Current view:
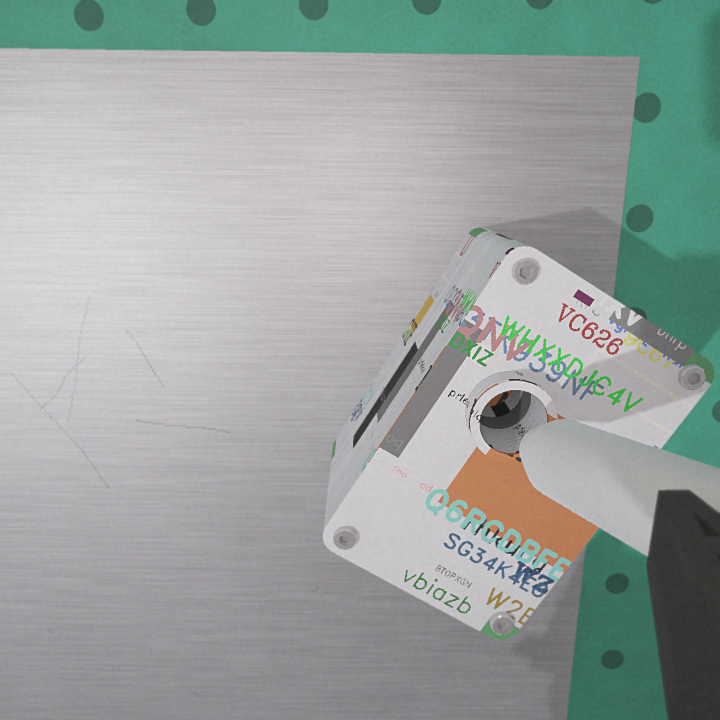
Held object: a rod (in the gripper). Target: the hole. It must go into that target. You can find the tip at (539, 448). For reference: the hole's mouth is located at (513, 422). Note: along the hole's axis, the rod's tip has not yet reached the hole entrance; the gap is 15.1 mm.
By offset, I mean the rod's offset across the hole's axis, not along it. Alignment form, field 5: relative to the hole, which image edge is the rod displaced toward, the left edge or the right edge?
Right edge
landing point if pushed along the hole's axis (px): (522, 421)
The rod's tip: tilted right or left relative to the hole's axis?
left
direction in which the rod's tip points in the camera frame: [-0.19, -0.06, 0.98]
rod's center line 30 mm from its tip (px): (625, 487)
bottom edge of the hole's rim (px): (511, 454)
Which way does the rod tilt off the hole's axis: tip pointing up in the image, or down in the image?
down
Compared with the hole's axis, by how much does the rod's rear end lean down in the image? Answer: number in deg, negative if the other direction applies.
-11
